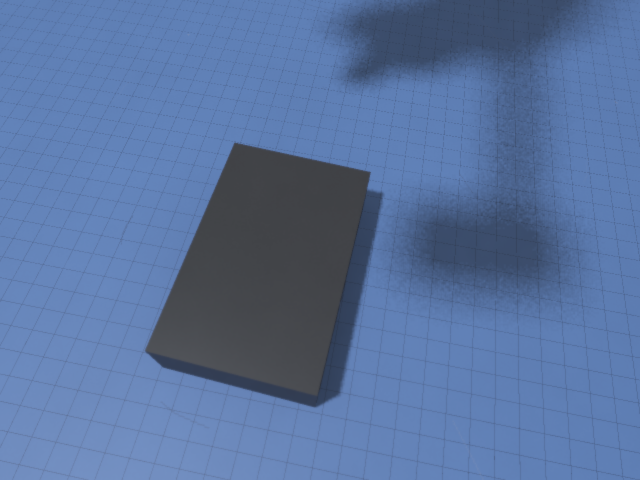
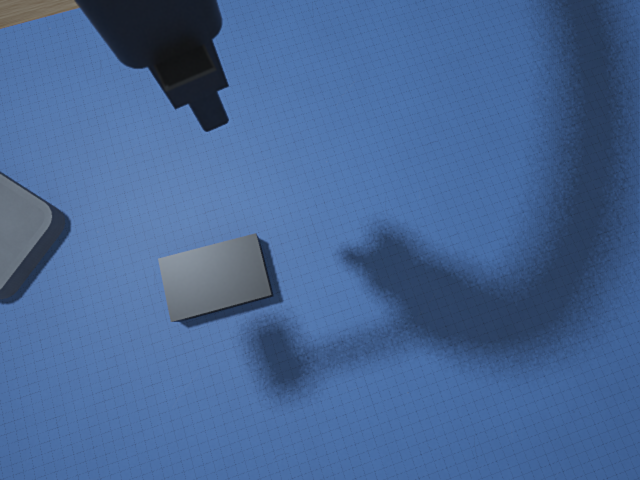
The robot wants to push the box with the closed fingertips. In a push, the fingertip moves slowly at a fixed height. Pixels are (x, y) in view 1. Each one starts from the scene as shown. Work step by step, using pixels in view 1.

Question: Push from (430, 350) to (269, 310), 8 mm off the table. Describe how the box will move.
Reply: Center of mass: (271, 265)
Looking along the push, its line passes 16 mm left of the center of mass.
Pushing on the left turns it clockwise.
Answer: It slides, and turns clockwise by about 20° (seen from above).

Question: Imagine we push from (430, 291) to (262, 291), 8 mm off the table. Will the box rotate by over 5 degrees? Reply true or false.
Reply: Center of mass: (271, 265)
Looking along the push, its line passes 9 mm left of the center of mass.
Pushing on the left turns it clockwise.
Answer: true

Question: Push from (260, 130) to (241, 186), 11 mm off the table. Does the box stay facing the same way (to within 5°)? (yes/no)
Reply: Center of mass: (271, 265)
Looking along the push, its line passes 20 mm right of the center of mass.
Pushing on the right turns it counterclockwise.
Answer: no

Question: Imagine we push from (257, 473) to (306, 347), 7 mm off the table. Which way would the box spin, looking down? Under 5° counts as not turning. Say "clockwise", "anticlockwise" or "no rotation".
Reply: Center of mass: (271, 265)
Looking along the push, its line passes 23 mm right of the center of mass.
Pushing on the right turns it counterclockwise.
Answer: anticlockwise

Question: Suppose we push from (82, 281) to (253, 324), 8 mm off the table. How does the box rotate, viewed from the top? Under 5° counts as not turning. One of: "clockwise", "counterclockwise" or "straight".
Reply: Center of mass: (271, 265)
Looking along the push, its line passes 22 mm right of the center of mass.
Pushing on the right turns it counterclockwise.
Answer: counterclockwise

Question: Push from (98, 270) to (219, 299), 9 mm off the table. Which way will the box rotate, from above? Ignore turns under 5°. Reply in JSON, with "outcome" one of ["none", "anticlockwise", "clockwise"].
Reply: Center of mass: (271, 265)
Looking along the push, its line passes 17 mm right of the center of mass.
Pushing on the right turns it counterclockwise.
Answer: {"outcome": "anticlockwise"}
